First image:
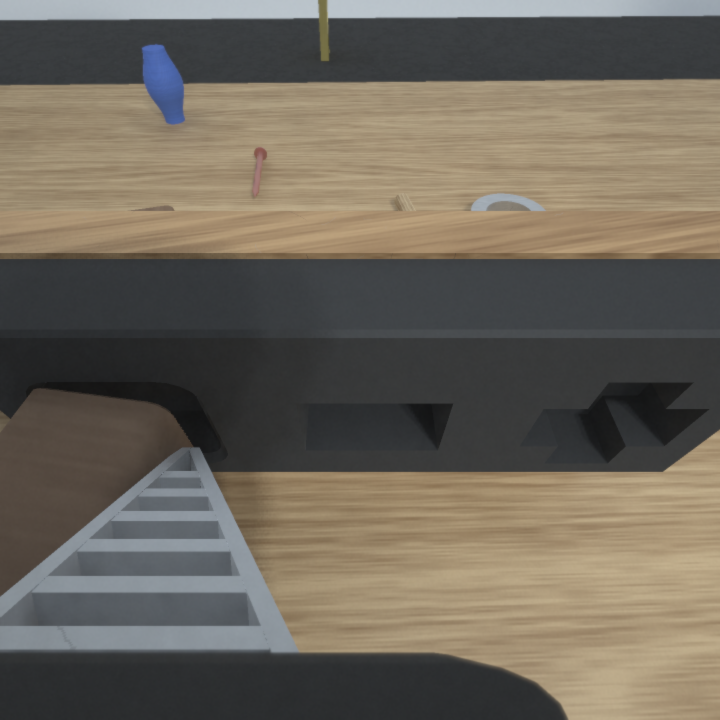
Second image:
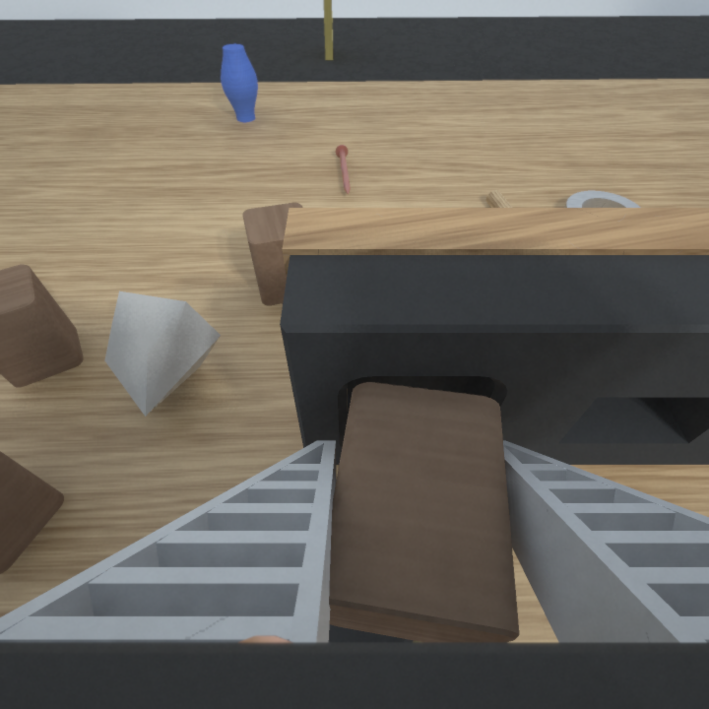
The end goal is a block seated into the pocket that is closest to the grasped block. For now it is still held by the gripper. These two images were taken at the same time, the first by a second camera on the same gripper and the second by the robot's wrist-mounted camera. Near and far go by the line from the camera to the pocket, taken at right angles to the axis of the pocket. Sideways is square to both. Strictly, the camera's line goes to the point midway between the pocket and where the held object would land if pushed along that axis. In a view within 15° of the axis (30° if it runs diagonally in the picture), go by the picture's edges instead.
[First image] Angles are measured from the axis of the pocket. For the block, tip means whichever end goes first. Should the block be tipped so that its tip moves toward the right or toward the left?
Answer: Its tip should move toward the left.

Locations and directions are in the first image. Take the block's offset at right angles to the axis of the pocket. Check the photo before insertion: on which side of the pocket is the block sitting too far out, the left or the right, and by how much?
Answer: The left, 1.7 mm

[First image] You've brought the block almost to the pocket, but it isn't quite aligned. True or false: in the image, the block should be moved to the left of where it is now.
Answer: False

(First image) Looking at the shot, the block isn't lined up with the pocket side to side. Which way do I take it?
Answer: Right

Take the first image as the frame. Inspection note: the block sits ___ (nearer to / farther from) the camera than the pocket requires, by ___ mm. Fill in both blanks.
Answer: Nearer to, 2.6 mm

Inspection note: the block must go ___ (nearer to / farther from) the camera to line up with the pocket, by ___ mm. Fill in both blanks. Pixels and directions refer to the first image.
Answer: Farther from, 2.6 mm

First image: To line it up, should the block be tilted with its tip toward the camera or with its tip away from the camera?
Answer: Tilt it 5° with its tip away from the camera.

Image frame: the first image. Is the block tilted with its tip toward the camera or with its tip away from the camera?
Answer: It's tilted 5° with its tip toward the camera.
